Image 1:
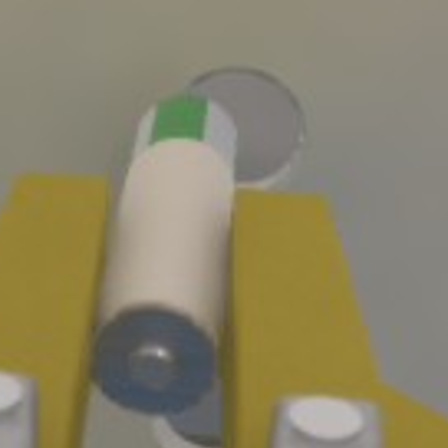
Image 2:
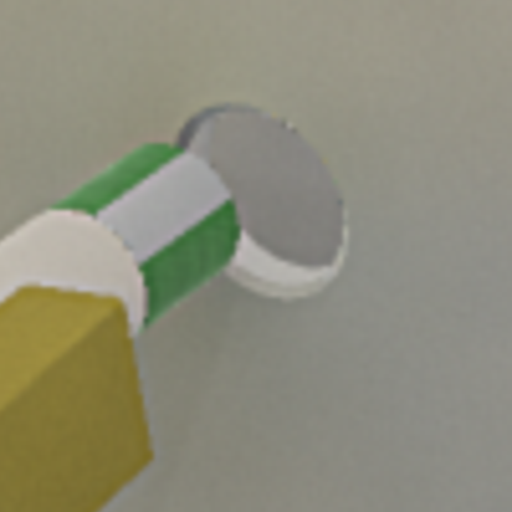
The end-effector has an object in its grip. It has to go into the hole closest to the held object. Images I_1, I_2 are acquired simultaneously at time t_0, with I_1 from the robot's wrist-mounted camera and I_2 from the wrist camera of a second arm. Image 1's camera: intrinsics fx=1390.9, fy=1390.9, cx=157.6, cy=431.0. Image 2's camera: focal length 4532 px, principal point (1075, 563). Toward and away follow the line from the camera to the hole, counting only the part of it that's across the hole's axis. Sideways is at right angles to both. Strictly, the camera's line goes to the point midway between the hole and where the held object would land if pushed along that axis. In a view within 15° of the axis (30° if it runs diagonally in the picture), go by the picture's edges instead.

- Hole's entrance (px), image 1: (236, 137)
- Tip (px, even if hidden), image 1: (187, 143)
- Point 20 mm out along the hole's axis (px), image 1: (220, 218)
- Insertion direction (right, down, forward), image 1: [0.12, -0.55, 0.83]
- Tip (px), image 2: (179, 209)
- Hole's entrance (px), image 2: (258, 202)
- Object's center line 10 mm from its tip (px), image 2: (97, 268)
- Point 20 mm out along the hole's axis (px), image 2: (83, 321)
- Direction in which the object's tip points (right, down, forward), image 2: [0.41, -0.47, 0.78]
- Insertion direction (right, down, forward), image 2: [0.45, -0.46, 0.76]
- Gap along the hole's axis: 2.8 mm
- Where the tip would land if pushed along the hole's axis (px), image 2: (203, 193)
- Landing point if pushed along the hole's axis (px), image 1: (190, 132)
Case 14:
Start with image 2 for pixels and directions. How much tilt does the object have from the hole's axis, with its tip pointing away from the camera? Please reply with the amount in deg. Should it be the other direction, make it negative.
2
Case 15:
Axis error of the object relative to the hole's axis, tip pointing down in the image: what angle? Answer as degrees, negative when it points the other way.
-1
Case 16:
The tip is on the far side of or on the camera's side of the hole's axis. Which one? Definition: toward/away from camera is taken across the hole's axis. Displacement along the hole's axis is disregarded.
Far side
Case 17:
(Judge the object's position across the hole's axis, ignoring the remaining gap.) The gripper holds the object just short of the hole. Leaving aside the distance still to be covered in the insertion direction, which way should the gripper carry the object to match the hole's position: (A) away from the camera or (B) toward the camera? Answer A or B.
B
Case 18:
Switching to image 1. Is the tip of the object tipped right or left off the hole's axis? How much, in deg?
Left, 2 deg
